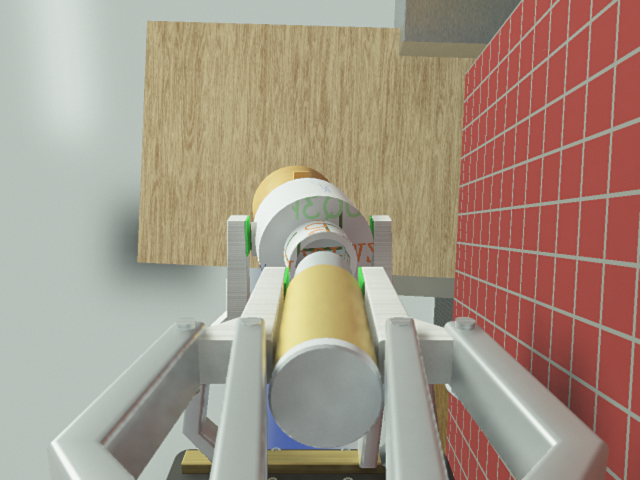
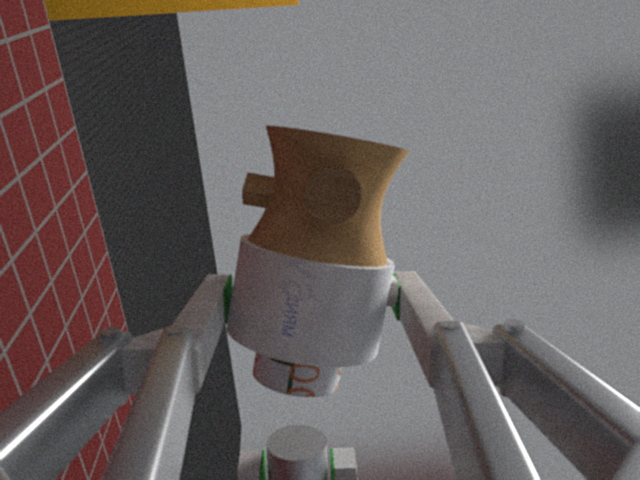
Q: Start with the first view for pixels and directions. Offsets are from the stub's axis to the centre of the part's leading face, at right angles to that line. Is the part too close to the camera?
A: No.
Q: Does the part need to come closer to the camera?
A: Yes.
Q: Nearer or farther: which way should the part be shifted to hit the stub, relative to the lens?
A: Nearer
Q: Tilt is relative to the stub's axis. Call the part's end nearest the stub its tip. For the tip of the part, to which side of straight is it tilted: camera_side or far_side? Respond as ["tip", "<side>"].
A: ["tip", "far_side"]
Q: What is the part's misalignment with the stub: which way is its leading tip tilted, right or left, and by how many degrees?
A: Right, 10.4 degrees
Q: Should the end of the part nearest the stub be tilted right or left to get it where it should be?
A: left
